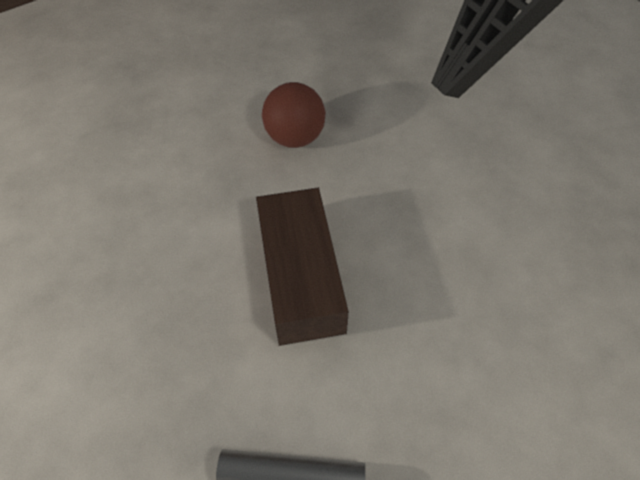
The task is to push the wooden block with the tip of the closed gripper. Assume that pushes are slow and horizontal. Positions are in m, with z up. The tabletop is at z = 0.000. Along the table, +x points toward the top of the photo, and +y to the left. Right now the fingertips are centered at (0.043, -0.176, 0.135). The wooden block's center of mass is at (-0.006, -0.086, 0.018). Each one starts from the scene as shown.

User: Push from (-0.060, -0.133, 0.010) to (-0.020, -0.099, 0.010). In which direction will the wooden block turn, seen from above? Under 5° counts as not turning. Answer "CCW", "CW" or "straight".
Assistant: CW

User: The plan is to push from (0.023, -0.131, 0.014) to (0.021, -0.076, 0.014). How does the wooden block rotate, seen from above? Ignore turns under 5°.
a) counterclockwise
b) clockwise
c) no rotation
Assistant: a

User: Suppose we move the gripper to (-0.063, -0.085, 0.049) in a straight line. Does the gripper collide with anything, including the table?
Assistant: No.
